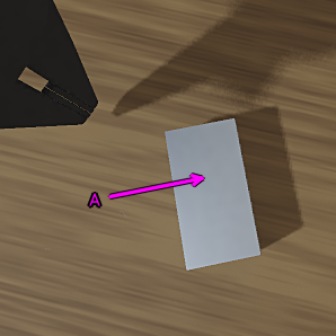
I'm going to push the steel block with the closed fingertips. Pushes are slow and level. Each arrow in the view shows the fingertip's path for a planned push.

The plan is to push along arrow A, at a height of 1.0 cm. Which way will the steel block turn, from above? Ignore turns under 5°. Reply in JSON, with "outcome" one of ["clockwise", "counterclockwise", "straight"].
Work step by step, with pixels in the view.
The push goes from (110, 196) to (201, 178).
In the view, it goes mostly right.
The center of mass is at (214, 192).
The push's line passes above the center of mass.
Pushing right, above the center of mass, turns it clockwise.
Answer: {"outcome": "clockwise"}
